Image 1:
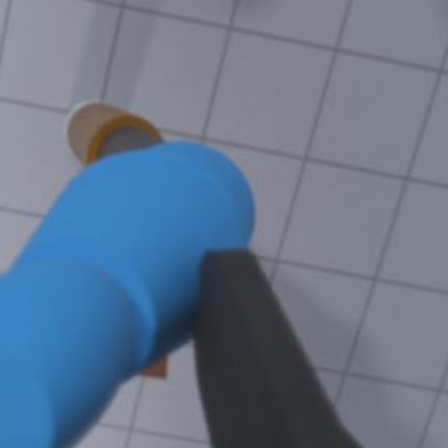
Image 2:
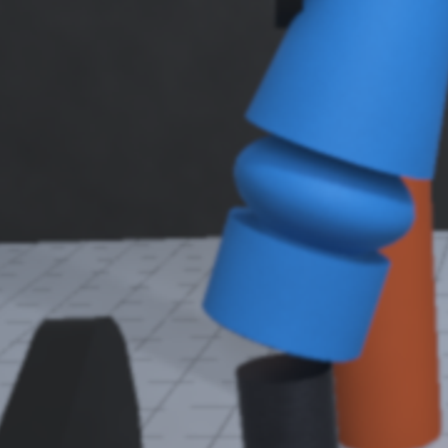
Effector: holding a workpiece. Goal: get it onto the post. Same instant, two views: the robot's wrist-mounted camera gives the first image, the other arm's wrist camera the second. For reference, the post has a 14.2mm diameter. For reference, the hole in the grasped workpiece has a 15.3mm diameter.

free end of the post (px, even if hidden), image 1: (175, 194)
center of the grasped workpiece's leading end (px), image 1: (180, 215)
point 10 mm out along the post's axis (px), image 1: (187, 203)
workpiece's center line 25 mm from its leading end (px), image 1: (144, 249)
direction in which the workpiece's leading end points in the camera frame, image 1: [0.37, -0.29, 0.88]
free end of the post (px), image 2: (284, 367)
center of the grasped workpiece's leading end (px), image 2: (281, 330)
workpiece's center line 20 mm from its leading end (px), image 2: (323, 199)
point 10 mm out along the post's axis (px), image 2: (278, 300)
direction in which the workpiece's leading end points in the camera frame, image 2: [-0.32, 0.91, 0.26]
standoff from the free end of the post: 4.8 mm
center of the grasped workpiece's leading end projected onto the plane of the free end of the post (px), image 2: (284, 361)
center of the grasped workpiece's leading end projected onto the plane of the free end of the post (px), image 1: (174, 210)

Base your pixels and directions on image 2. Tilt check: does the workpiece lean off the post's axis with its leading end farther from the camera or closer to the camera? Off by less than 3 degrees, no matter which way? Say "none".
none

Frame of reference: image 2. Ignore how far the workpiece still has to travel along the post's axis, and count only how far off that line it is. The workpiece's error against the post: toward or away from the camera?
Away

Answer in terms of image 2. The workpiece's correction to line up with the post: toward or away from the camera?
Toward

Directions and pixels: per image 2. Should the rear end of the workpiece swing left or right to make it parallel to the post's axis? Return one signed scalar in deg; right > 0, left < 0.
-22

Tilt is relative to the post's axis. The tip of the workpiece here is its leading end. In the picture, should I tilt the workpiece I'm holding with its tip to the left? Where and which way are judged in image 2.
No
